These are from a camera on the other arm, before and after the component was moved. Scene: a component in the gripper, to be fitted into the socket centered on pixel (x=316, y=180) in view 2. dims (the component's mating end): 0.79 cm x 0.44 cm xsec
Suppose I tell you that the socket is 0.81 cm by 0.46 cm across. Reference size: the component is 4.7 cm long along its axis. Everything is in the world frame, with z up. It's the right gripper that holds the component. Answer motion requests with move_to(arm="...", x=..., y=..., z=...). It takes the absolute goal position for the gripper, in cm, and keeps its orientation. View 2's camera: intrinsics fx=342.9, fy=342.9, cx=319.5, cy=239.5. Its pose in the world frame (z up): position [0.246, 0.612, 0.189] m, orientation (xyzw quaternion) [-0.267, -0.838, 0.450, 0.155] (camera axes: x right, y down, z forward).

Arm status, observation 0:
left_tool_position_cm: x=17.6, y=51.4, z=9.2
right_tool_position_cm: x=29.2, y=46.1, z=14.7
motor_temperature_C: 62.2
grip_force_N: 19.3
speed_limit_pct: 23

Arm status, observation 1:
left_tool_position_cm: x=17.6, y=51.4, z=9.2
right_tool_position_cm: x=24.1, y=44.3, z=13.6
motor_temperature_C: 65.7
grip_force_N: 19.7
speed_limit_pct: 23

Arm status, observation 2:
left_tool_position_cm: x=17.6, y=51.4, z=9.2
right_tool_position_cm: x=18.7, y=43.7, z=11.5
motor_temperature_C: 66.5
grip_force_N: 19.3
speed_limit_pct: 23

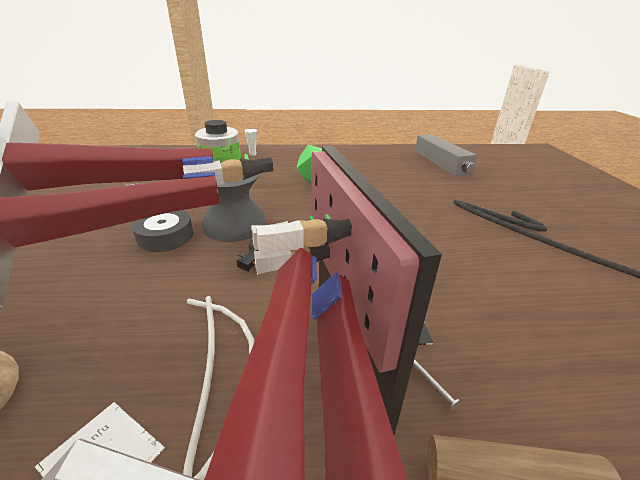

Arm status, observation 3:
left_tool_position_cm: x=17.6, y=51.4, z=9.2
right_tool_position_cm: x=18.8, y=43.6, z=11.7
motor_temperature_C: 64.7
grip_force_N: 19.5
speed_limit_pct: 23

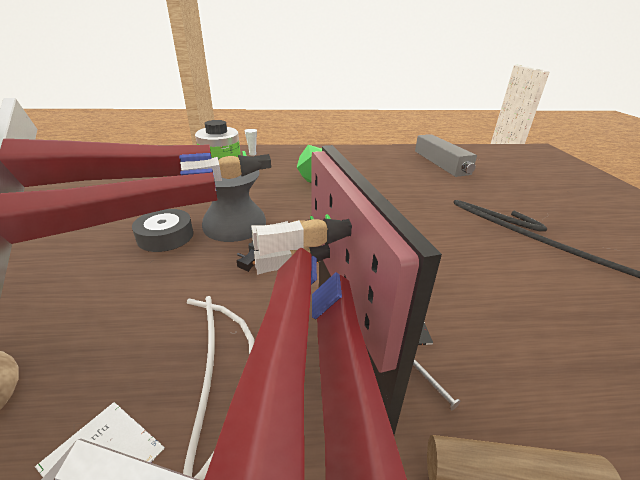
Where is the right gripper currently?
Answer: x=18.8, y=43.6, z=11.7
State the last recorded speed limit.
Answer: 23%
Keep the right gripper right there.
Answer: move_to(arm="right", x=18.8, y=43.6, z=11.7)
